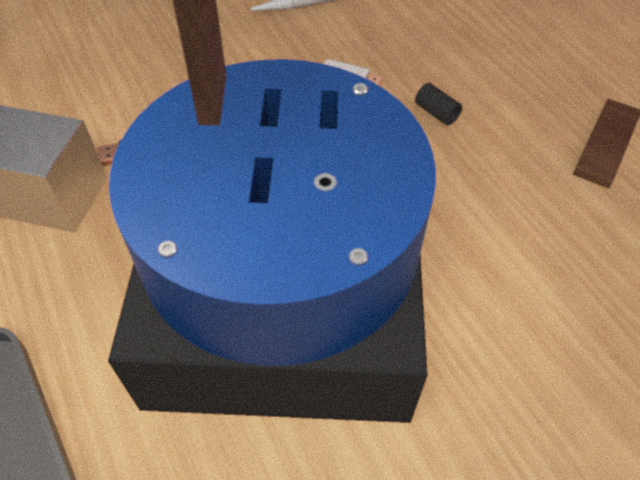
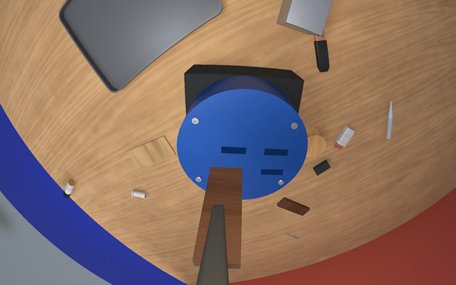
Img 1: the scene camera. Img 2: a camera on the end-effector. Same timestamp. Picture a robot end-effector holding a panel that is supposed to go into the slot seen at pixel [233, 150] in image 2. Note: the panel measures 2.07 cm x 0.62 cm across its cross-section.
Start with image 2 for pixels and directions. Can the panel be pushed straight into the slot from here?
Not yet. Turn the panel 2° clockwise, as seen from its tail end. Move the panel 5 mm right and 11 mm away from the camera. Then push it straight in.

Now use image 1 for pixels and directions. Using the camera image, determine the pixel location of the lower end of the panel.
[213, 100]

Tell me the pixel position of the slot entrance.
[261, 179]

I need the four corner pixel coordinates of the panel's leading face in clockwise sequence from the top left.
[206, 75], [226, 76], [220, 126], [198, 125]

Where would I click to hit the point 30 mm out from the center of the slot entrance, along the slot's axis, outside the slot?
[254, 115]

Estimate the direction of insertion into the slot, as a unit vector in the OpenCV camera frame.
[0.00, 0.58, 0.81]

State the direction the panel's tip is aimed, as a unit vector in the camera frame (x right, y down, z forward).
[-0.02, 0.56, 0.83]

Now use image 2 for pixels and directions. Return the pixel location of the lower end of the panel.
[226, 170]

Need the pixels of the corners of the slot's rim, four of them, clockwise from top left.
[221, 146], [246, 147], [245, 154], [221, 153]

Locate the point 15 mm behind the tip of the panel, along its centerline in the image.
[224, 186]

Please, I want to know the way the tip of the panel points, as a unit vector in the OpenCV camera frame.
[0.06, -0.53, 0.84]

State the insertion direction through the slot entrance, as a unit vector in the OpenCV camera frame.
[0.03, -0.52, 0.85]

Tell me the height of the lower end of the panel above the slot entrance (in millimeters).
41

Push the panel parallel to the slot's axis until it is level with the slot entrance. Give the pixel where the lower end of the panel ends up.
[228, 139]

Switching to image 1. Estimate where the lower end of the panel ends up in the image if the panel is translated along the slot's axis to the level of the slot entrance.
[229, 190]

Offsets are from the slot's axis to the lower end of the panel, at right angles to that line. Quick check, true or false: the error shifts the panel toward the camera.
True

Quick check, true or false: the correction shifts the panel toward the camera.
False
